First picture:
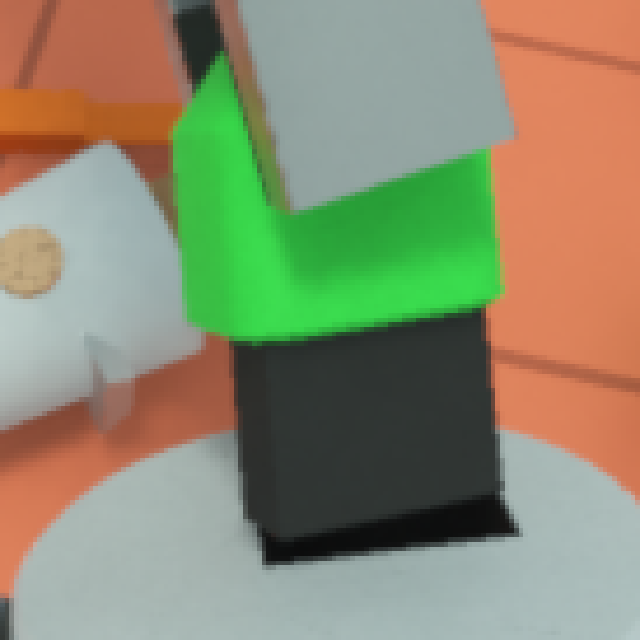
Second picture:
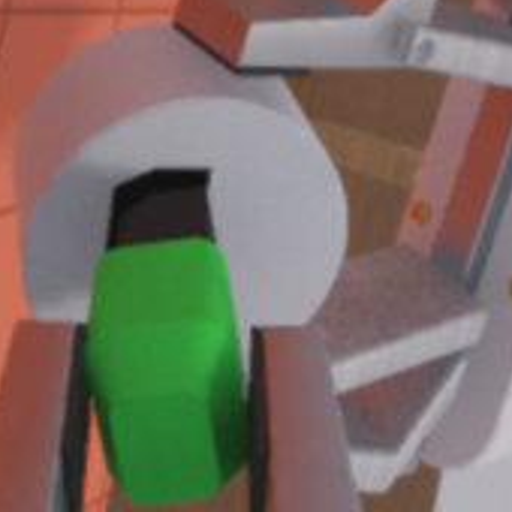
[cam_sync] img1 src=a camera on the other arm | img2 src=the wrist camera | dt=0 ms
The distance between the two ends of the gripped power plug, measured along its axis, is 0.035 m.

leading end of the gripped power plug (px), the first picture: (360, 499)
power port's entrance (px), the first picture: (379, 507)
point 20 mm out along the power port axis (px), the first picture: (368, 254)
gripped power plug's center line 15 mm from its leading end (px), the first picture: (342, 296)
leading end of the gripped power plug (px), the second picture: (172, 247)
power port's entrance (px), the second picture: (155, 228)
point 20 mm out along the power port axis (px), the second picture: (185, 328)
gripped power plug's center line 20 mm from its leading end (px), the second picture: (168, 351)
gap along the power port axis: 2 mm
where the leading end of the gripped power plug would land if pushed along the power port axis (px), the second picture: (169, 239)
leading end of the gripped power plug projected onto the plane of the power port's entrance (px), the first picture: (361, 524)
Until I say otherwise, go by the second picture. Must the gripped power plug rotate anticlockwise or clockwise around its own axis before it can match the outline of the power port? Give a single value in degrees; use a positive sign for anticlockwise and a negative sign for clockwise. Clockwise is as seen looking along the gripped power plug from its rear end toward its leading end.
-17
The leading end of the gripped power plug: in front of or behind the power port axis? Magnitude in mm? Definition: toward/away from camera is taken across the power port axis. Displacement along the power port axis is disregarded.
2 mm behind
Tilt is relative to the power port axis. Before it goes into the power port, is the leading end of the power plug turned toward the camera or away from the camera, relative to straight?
away
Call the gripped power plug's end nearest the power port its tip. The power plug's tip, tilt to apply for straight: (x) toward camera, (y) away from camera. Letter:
x
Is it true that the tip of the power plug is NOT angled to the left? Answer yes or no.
yes
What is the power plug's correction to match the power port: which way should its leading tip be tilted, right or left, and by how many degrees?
Left, 12 degrees
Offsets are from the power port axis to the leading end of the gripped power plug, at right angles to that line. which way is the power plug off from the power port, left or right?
right
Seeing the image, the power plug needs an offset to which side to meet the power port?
The left
